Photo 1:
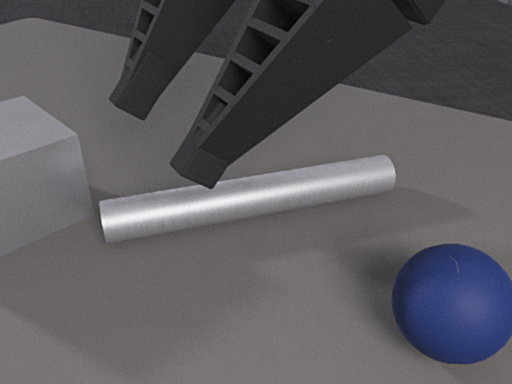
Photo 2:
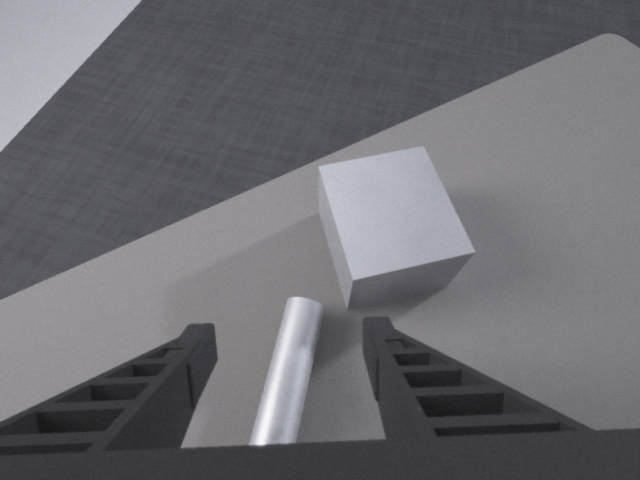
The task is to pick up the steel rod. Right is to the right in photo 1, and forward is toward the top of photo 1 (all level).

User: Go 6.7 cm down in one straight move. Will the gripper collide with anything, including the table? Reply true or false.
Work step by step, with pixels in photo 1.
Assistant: Path of the gripper's tip: (155, 139) to (170, 272)
Height above the table: 4.1 cm to -2.6 cm
After 3.7 cm, a finger hits the table at (214, 270).
Answer: true
